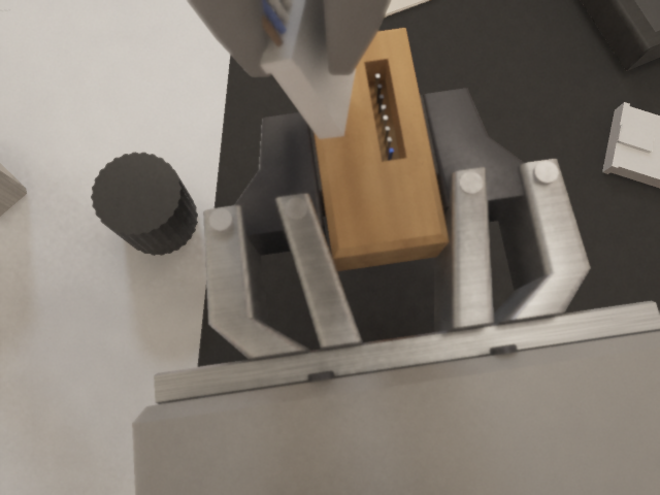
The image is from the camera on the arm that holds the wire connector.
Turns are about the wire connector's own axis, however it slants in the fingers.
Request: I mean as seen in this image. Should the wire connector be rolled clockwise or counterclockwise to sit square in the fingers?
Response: Counterclockwise

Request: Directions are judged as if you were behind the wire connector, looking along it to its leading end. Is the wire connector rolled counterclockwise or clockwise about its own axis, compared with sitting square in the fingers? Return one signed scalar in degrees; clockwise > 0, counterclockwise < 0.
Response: 9

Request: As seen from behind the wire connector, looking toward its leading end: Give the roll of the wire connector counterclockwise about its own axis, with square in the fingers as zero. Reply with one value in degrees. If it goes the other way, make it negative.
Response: -9
